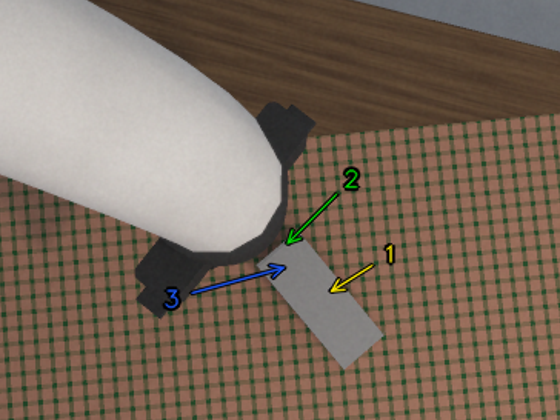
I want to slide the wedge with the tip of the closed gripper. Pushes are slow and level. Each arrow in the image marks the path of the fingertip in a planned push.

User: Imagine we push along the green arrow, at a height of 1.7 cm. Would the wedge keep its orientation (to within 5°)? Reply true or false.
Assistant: false
